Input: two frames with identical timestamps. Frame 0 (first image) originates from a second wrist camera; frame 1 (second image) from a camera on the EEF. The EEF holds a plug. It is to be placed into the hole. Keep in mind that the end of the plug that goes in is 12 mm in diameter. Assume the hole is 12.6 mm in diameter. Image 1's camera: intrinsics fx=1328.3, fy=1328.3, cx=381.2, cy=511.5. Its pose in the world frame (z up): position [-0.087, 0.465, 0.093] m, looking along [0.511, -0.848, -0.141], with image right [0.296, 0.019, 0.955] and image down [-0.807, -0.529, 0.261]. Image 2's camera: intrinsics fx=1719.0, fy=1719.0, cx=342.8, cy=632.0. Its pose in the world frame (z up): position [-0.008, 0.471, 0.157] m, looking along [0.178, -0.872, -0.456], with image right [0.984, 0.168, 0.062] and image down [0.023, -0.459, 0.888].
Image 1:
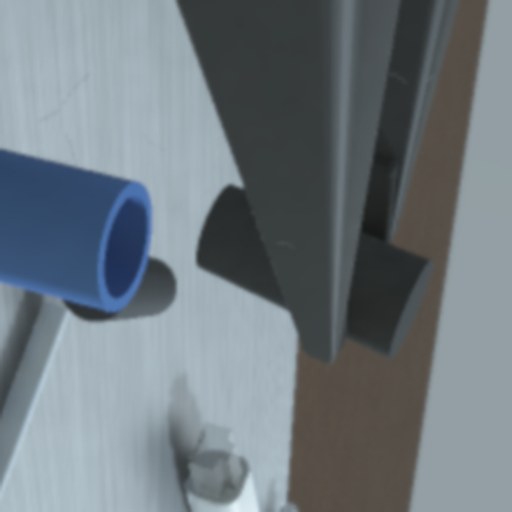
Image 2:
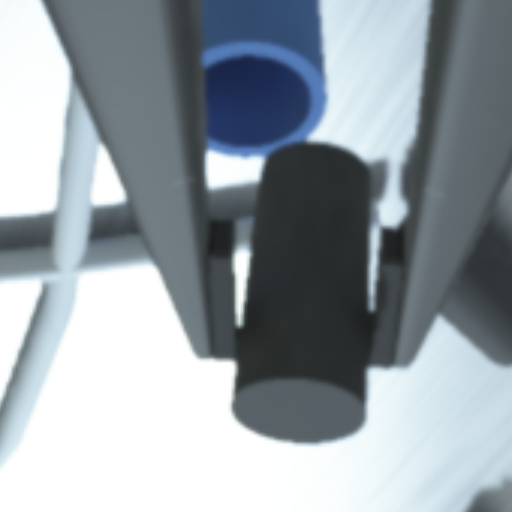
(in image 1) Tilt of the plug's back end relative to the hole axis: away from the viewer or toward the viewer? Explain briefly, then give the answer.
If it were straight, the plug would be seen about 72° from end-on
It's seen about 74° from end-on
Its back end leans 74 - 72 = 2° away from the viewer, so its leading end points toward the viewer
Answer: away

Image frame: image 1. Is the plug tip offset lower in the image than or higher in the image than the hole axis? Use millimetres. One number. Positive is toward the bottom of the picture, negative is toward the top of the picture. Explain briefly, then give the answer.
Leading end at (215, 226), hole at (126, 247)
Gap along the axis ≈ 9.1 mm
Pushed straight in, it lands at (145, 209)
Its miss has a component of 41.8 px toward the top of the picture
Scale that way ≈ 8.36 px/mm
Offset = 41.8 / 8.36 = 5.0 mm
Answer: -5.0

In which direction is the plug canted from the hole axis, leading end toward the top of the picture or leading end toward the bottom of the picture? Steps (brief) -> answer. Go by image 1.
Leading end at (215, 226)
20 mm back along its center line: (365, 290)
If it were straight, that would be at (373, 265)
The difference has a component of 26.4 px toward the bottom of the picture
At about 8.47 px/mm, that's 26.4 / 8.47 = 3.1 mm
Its back end leans asin(3.1 / 20) = 9° that way, so its leading end points toward the top of the picture
Answer: up

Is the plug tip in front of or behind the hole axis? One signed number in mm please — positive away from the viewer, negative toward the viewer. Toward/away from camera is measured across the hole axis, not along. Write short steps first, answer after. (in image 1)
Image 1: leading end at (215, 226), hole at (126, 247)
Image 2: leading end at (315, 175), hole at (248, 102)
Let g be the gap along the axis, d the offset away from image 1's camera, and s the offset downward in image 1
s ≈ -5.0 mm
In image 1 it looks 9.8 mm out along the axis: 0.93 g + 0.36 d + 0.01 s = 9.8
In image 2 it looks 6.2 mm across the axis (right is positive): 0.52 d - 0.85 s = 6.2
Solving: g = 9.1 mm, d = 3.8 mm
Answer: 3.8
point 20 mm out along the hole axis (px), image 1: (283, 286)
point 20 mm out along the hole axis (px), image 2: (255, 263)
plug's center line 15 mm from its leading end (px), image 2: (305, 309)
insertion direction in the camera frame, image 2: [-0.06, -0.89, 0.46]
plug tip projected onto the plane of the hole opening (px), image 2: (310, 104)

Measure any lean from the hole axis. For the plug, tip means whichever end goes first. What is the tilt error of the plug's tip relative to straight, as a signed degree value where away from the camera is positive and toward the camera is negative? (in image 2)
-6°

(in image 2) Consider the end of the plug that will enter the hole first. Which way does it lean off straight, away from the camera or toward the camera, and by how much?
Toward the camera, 6°
